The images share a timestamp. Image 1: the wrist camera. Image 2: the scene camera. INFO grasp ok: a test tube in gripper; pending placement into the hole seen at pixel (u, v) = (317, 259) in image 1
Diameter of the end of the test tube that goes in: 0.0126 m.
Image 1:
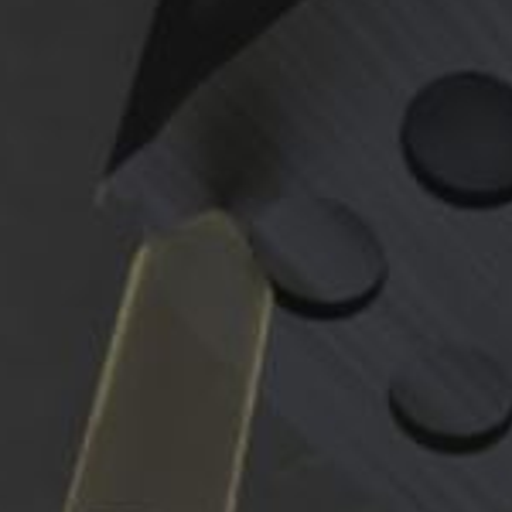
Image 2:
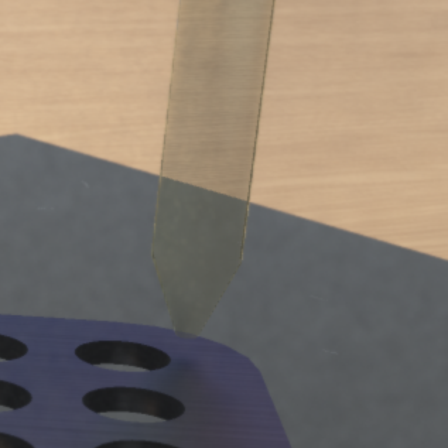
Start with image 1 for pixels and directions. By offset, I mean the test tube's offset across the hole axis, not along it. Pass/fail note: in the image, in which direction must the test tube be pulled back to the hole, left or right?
Right
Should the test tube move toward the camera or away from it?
away
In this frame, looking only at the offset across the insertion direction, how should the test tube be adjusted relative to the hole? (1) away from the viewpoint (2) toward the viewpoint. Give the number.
1
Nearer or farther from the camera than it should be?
nearer
